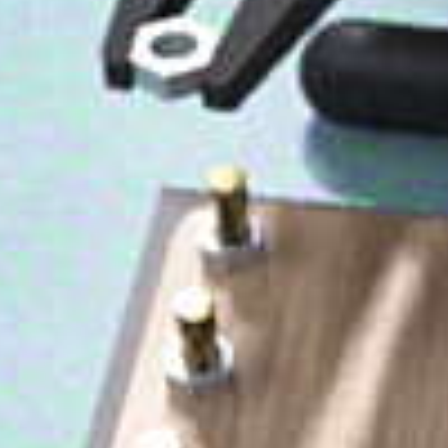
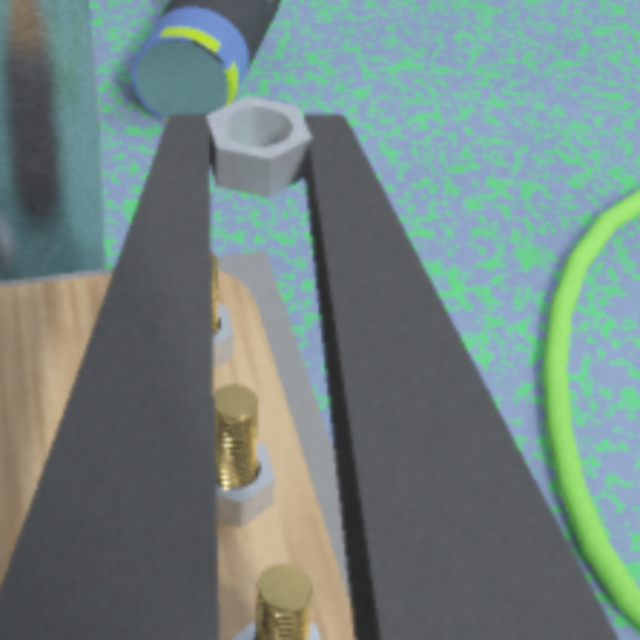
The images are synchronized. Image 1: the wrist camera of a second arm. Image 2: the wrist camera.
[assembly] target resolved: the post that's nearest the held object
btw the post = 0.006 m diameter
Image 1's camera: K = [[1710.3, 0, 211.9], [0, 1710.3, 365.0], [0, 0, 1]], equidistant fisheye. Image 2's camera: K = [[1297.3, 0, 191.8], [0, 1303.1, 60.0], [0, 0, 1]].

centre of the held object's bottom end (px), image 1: (176, 76)
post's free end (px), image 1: (194, 303)
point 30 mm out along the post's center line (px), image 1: (179, 149)
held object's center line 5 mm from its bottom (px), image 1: (173, 46)
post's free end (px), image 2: (234, 400)
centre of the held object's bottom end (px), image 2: (257, 167)
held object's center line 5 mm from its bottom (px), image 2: (258, 127)
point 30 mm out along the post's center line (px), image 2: (239, 206)
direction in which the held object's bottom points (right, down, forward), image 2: [0.00, 0.84, 0.53]
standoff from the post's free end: 39 mm
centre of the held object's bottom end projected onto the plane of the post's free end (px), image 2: (248, 428)
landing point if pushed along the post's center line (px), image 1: (195, 279)
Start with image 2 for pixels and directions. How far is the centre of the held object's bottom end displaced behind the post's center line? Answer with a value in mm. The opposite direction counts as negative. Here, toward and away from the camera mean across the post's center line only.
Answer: -4
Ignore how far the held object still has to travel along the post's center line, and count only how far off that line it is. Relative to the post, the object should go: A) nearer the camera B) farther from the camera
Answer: B
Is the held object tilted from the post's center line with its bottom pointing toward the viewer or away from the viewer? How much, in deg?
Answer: 0 degrees
